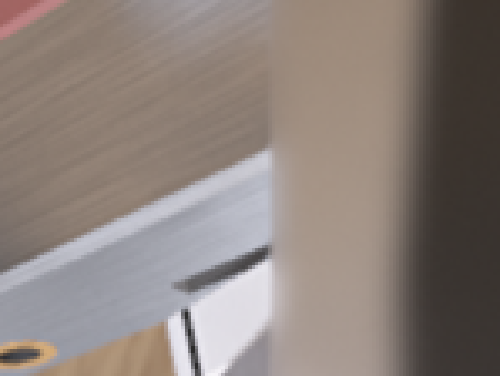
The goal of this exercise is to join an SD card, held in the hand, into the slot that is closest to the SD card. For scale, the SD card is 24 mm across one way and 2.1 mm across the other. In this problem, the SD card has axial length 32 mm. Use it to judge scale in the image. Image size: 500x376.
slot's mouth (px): (279, 248)
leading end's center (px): (250, 274)
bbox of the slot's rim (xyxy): [169, 195, 397, 294]
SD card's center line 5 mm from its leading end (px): (260, 320)
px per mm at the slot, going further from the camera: 3.7
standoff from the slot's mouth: 6 mm
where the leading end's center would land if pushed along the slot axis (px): (239, 224)

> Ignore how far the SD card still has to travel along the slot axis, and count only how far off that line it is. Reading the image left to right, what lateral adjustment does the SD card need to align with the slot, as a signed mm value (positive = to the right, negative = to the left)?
+4 mm

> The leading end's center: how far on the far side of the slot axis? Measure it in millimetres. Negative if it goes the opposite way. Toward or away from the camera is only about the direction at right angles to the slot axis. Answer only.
-8

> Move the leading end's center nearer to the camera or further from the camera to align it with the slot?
further

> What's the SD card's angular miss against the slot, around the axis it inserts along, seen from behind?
17 degrees counterclockwise

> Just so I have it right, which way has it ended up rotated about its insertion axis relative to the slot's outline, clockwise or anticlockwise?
Anticlockwise
